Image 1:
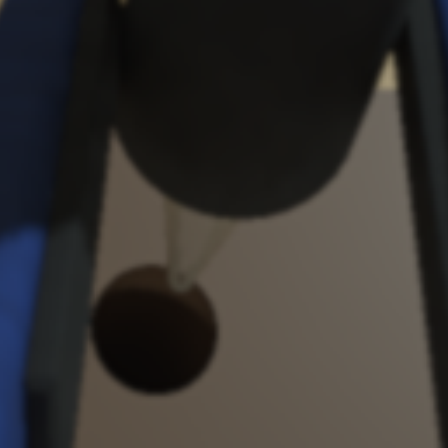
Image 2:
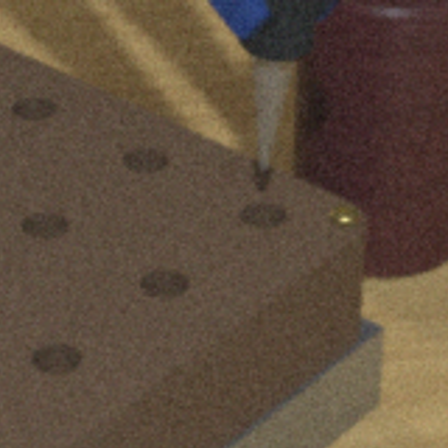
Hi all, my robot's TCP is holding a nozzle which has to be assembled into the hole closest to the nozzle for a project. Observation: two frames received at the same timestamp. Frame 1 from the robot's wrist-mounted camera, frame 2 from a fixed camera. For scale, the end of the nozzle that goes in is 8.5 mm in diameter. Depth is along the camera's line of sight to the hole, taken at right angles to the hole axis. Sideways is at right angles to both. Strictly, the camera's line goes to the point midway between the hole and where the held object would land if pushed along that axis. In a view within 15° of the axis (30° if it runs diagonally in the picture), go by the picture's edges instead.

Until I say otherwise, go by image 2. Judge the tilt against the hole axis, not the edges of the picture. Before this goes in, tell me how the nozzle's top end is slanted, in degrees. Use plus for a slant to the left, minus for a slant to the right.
-4.0°
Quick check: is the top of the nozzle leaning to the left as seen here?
No.
